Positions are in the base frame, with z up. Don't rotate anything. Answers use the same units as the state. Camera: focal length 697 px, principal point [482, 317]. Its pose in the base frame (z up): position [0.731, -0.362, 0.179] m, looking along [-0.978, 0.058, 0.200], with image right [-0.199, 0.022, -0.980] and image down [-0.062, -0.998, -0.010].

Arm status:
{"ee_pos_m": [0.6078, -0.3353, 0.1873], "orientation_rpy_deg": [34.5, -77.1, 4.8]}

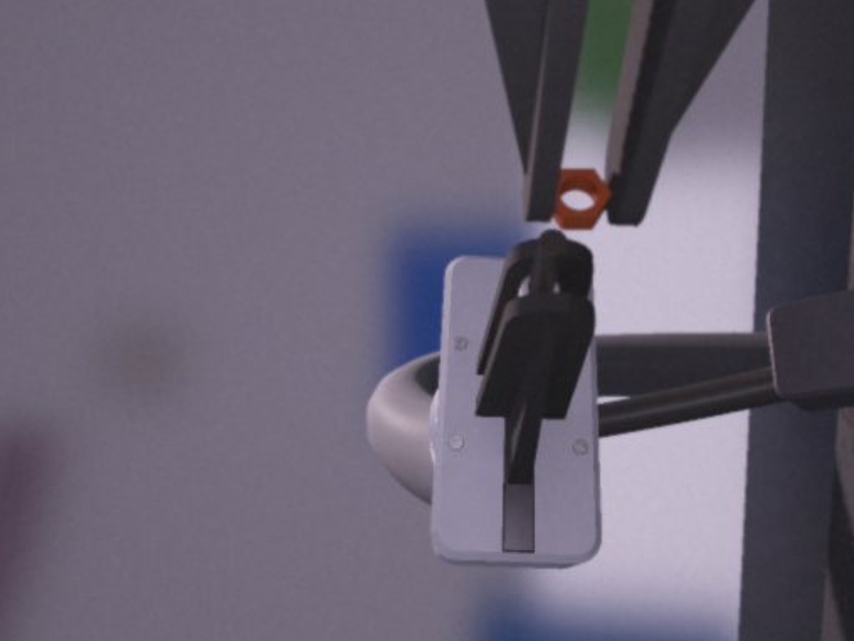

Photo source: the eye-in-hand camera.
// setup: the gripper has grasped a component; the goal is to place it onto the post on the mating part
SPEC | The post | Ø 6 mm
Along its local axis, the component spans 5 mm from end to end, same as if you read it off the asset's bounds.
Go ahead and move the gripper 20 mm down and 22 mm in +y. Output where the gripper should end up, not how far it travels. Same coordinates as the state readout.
[0.6078, -0.3133, 0.1673]
